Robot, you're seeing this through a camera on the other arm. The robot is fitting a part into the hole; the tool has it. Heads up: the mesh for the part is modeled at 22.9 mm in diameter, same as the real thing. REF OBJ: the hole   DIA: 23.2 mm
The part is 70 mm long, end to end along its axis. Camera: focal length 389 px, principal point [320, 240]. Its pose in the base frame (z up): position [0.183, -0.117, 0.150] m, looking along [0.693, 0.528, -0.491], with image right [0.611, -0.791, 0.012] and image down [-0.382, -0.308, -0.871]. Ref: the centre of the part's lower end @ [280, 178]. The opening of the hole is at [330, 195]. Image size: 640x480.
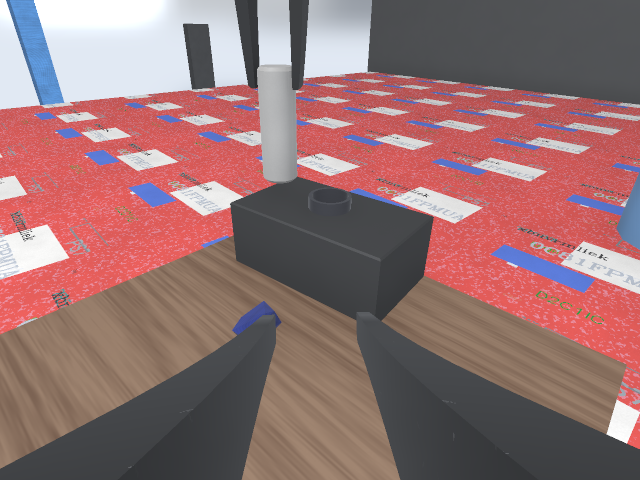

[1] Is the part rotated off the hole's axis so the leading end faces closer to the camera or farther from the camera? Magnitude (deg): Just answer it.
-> 0.0°

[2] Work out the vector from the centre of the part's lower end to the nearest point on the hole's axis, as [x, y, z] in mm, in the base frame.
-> [1.8, -40.7, 0.0]

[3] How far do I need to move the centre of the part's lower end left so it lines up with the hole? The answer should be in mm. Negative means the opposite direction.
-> -32.4

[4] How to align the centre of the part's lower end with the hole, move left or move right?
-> Right

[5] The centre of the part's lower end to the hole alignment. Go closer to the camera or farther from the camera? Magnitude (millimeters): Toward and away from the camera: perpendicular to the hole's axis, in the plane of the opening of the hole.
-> 24.7 mm closer

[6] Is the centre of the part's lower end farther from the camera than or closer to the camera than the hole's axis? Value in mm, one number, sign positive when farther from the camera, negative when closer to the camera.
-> 24.7

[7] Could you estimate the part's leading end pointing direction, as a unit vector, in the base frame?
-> [0.00, 0.00, -1.00]

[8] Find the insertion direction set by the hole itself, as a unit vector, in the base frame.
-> [0.00, 0.00, -1.00]

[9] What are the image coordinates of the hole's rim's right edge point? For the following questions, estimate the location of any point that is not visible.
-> [348, 195]

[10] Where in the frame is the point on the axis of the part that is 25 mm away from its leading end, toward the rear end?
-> [279, 141]

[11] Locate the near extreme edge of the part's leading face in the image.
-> [279, 183]

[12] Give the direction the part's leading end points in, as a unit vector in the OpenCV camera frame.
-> [-0.01, 0.87, 0.49]

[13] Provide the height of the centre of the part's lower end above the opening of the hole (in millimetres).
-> 2.3

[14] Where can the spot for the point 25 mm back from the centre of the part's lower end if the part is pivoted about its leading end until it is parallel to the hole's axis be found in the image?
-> [279, 141]

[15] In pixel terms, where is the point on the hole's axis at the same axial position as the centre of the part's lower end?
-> [330, 192]

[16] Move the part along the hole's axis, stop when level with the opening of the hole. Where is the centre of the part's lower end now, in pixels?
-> [280, 181]

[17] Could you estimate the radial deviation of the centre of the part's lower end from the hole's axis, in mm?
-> 40.8
